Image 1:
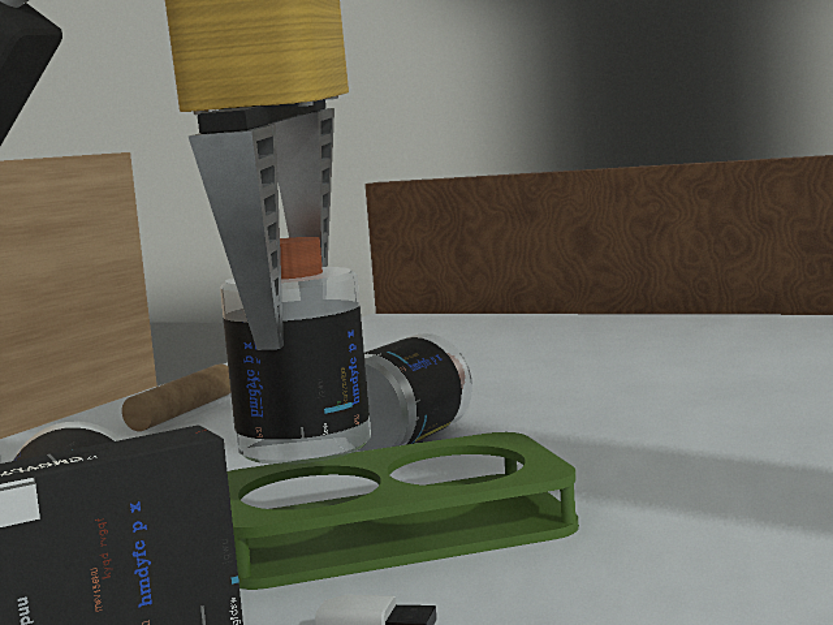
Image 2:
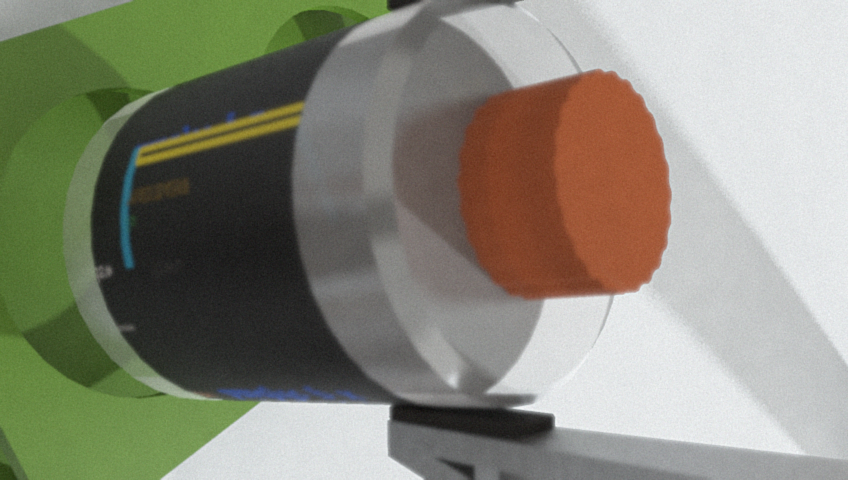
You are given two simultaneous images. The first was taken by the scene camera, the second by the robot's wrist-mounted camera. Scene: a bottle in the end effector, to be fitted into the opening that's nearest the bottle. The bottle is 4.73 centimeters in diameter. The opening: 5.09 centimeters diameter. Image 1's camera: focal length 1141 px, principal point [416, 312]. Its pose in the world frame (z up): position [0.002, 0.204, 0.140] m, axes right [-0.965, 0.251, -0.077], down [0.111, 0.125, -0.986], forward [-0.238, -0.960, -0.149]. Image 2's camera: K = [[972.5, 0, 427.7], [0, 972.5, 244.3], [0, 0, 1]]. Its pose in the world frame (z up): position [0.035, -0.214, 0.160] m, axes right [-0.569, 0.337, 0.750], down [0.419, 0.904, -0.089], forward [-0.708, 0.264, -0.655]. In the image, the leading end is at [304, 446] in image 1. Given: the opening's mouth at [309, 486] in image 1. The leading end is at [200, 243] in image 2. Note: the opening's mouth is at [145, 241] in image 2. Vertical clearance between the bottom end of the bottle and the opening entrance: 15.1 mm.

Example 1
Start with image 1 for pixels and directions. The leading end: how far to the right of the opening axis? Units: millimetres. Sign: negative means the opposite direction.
-0.5
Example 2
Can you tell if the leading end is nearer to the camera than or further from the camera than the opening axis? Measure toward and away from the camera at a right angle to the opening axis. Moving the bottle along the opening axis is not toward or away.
Nearer
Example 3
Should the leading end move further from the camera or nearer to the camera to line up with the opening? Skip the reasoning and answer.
Further
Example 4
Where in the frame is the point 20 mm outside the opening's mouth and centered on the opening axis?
[304, 431]
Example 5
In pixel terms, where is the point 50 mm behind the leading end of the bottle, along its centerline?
[291, 306]
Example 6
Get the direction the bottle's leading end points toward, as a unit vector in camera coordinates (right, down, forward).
[0.08, 0.99, 0.15]
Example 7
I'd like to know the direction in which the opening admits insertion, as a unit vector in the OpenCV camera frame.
[0.08, 0.99, 0.15]
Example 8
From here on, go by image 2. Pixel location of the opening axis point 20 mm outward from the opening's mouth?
[219, 229]
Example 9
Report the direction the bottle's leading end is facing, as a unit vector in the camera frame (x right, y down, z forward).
[-0.75, 0.09, 0.66]
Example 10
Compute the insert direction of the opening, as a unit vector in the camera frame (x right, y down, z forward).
[-0.75, 0.09, 0.66]
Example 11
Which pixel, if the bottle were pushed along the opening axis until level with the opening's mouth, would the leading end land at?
[145, 251]
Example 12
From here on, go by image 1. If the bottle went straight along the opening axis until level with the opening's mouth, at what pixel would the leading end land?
[308, 487]
